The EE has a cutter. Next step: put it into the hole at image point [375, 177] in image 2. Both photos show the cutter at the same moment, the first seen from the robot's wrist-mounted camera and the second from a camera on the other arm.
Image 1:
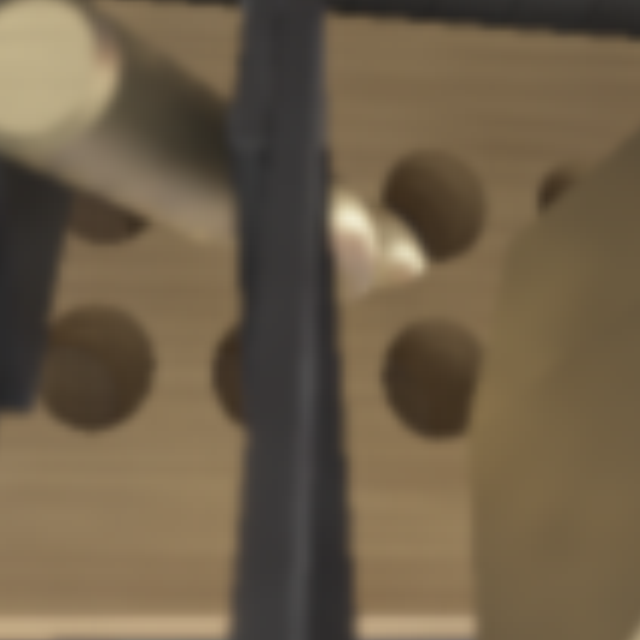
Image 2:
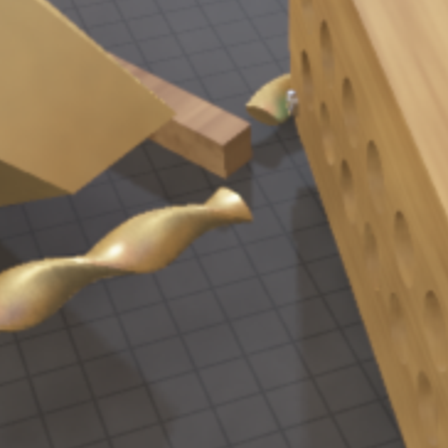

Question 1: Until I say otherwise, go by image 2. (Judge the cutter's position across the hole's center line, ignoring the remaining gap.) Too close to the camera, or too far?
Too far.
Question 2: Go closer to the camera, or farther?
Closer.
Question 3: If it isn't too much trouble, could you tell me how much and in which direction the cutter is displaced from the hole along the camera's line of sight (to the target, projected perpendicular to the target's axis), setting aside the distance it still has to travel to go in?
6.7 mm away from the camera
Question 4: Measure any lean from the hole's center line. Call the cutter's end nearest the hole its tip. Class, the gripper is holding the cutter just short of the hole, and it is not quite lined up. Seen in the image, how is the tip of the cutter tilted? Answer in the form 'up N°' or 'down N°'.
up 13°
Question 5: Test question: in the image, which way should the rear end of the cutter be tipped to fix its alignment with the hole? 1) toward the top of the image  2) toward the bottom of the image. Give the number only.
1
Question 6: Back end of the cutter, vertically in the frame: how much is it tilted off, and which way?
13°, down
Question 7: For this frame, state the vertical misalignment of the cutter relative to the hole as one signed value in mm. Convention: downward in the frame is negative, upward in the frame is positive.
-1.2 mm
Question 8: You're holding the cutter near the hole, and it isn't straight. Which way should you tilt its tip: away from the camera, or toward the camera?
toward
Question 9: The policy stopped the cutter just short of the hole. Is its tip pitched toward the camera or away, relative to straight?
Its tip is pitched away from the camera.
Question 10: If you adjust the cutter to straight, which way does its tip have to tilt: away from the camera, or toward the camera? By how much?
Toward the camera, 25 degrees
